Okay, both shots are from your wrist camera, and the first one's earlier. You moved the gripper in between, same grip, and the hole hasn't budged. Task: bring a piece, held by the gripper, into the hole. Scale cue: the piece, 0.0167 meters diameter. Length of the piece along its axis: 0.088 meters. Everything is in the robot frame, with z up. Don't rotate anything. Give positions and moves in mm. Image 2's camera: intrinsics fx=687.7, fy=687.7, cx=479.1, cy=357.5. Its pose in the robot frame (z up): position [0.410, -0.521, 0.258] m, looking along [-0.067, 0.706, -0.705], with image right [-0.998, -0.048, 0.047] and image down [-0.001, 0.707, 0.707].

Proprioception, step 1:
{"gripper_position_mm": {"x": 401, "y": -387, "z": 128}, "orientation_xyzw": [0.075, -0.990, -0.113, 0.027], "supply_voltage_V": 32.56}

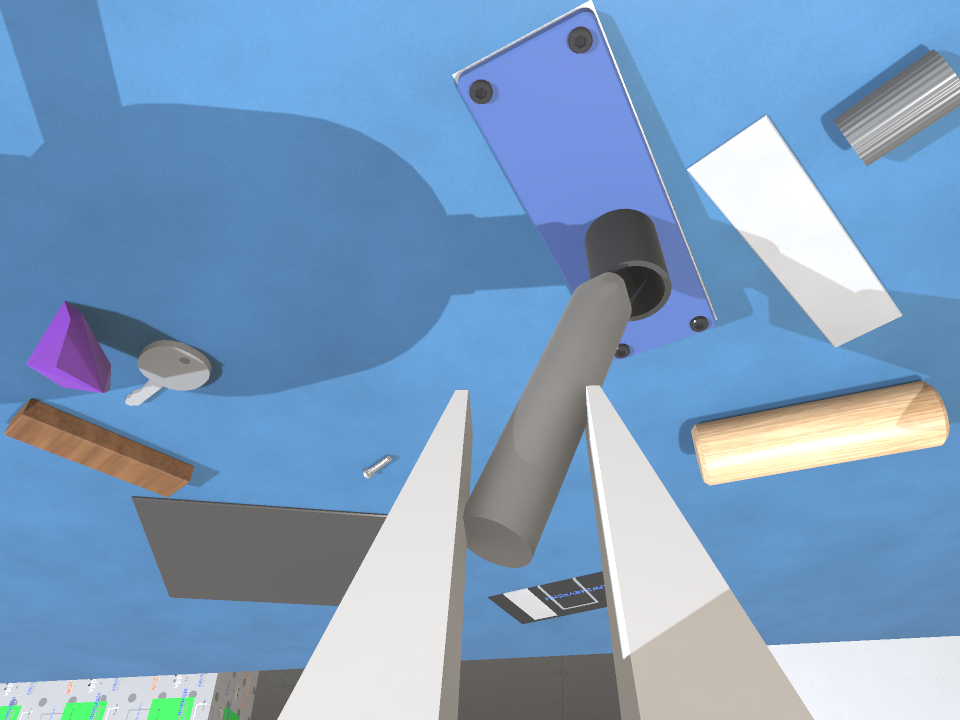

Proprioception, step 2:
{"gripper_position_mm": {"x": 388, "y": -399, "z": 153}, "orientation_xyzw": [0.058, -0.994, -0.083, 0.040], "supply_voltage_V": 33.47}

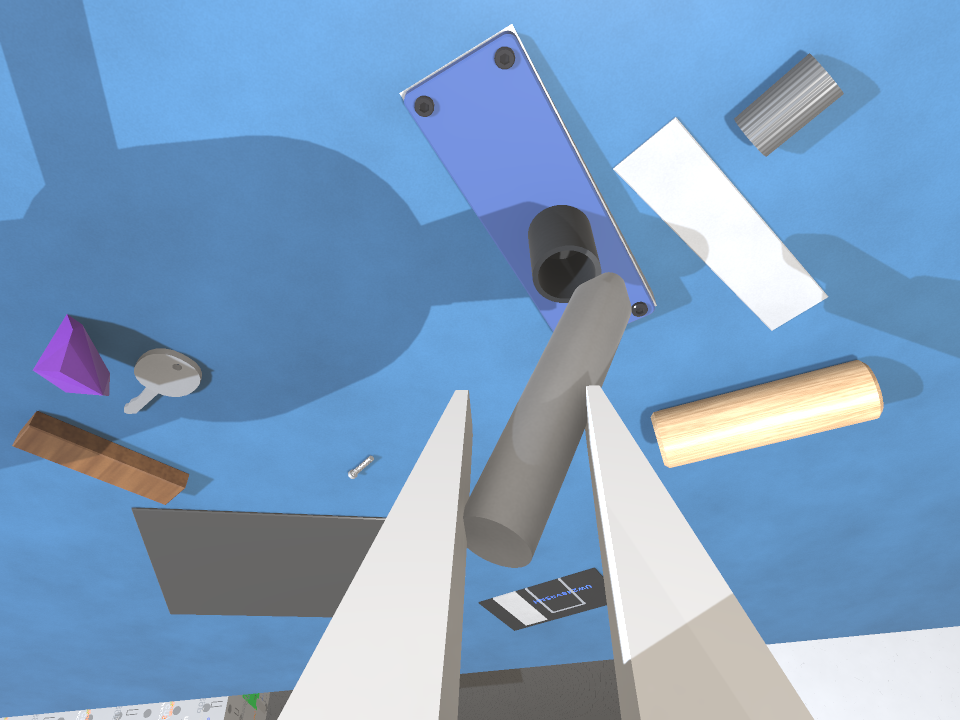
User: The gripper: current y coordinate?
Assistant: -399 mm
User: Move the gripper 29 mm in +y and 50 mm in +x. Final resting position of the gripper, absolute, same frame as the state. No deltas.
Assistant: {"x": 438, "y": -370, "z": 153}
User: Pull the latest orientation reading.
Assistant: [0.058, -0.994, -0.083, 0.040]
